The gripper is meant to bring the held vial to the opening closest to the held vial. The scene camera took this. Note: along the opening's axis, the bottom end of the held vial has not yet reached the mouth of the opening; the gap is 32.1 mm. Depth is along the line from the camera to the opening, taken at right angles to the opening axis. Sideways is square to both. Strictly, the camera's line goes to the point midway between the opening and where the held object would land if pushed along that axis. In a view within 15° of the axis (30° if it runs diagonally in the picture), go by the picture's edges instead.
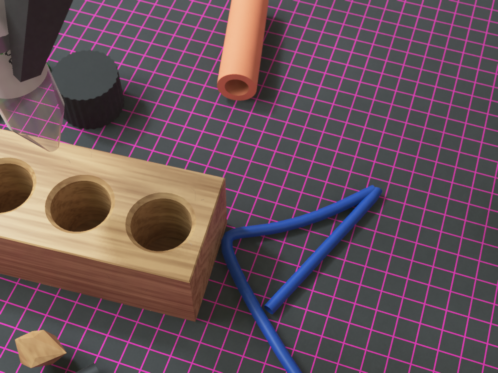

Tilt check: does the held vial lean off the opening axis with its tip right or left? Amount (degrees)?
5 degrees right
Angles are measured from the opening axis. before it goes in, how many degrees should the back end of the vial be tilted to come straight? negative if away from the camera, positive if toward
+5°
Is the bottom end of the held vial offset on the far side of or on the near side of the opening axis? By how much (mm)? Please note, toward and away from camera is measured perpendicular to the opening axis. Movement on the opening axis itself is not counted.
10.7 mm to the far side
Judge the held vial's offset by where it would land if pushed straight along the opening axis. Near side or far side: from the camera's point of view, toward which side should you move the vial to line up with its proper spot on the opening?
Near side
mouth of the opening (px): (80, 203)
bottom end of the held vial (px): (52, 146)
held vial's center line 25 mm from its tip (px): (32, 106)
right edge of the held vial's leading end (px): (59, 143)
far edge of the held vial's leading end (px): (50, 141)
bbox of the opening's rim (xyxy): [49, 178, 110, 229]
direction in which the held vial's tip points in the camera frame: [0.11, 0.59, 0.80]
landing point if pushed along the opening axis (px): (67, 187)
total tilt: 7 degrees
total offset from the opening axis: 11.2 mm
